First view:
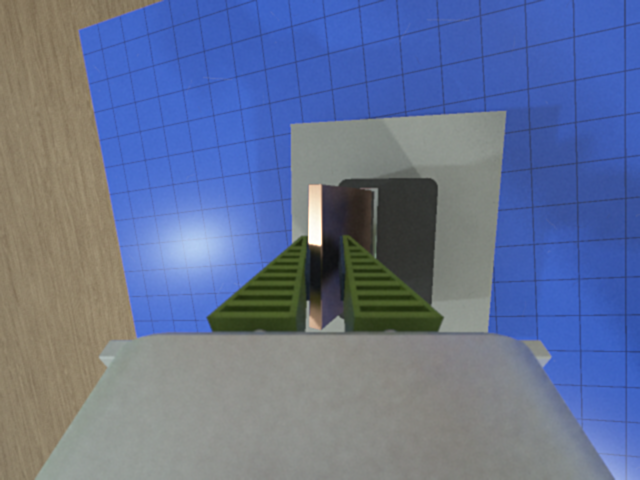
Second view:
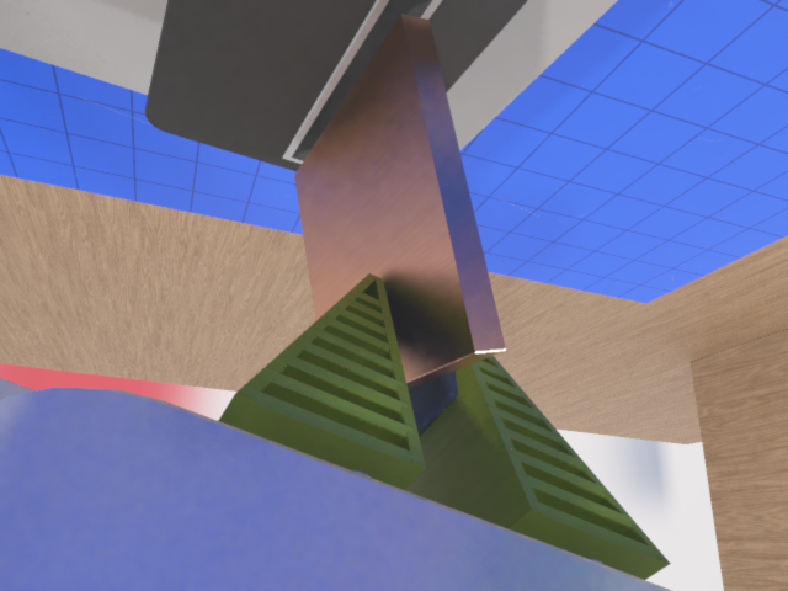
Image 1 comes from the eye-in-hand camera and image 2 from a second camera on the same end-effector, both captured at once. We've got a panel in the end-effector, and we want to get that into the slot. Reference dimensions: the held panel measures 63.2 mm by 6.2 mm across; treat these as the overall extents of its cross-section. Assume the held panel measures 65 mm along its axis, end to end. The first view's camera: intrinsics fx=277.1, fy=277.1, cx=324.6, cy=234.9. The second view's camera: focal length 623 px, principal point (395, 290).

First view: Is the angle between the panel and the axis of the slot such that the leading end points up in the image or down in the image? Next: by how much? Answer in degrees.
0 degrees

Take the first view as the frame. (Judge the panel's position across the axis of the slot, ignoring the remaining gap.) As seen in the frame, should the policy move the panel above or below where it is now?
Below

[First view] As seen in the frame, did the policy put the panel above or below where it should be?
Above

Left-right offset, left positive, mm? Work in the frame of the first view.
0.7 mm

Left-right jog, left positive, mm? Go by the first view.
-0.7 mm

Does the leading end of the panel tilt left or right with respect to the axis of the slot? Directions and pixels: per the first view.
Right

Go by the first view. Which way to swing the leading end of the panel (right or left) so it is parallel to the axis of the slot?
Left
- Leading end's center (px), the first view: (365, 240)
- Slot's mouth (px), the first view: (367, 241)
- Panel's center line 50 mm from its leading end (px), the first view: (330, 253)
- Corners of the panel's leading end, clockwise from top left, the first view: (362, 190), (371, 190), (369, 289), (360, 287)
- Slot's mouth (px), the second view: (350, 91)
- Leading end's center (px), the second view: (349, 110)
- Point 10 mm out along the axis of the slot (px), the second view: (347, 127)
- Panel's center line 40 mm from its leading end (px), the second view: (379, 272)
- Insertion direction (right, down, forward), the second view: [0.04, -0.92, 0.39]
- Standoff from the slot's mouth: 4.1 mm
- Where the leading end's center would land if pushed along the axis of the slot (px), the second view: (351, 95)
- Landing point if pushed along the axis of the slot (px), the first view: (366, 239)

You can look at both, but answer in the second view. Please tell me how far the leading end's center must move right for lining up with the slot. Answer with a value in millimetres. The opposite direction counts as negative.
-0.3
